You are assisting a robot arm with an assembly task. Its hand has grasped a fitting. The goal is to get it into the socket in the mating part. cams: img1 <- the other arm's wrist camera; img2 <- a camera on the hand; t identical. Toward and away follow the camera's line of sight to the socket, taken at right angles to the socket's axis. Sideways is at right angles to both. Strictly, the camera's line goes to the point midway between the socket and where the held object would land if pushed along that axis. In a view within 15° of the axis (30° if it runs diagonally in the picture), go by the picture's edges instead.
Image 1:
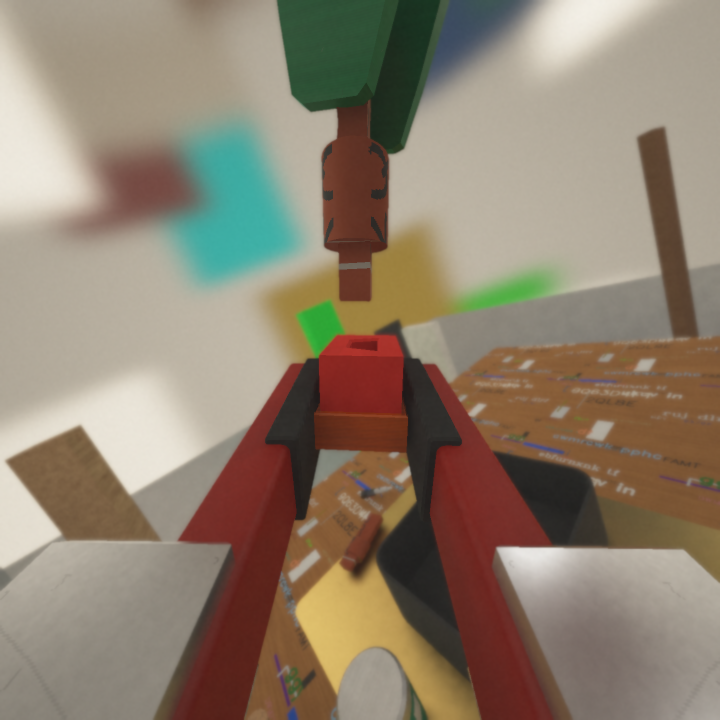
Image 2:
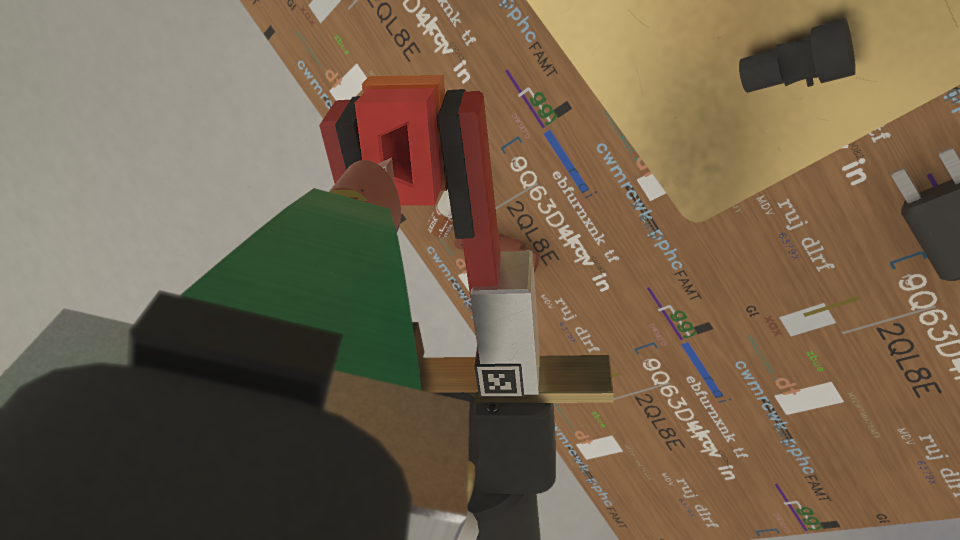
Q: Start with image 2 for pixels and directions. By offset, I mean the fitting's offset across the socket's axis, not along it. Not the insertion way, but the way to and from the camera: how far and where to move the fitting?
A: 5 mm closer to the camera
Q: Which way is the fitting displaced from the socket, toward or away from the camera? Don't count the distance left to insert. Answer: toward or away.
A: away
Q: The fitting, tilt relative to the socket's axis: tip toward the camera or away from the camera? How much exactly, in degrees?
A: away, 1°
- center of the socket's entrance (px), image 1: (363, 343)
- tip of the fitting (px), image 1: (356, 301)
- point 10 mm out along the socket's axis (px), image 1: (364, 307)
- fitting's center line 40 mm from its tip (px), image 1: (355, 123)
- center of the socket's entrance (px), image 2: (395, 155)
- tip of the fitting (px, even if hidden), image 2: (382, 187)
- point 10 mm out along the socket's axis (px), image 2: (388, 168)
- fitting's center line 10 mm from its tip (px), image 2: (373, 201)
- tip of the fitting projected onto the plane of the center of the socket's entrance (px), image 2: (391, 171)
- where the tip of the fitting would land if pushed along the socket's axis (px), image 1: (356, 346)
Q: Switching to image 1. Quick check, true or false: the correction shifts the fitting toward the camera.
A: False
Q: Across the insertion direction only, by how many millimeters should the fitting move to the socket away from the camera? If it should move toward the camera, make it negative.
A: +4 mm
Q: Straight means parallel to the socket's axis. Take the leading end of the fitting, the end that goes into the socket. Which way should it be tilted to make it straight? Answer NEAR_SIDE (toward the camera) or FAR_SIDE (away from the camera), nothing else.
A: FAR_SIDE
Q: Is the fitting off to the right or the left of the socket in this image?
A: The left
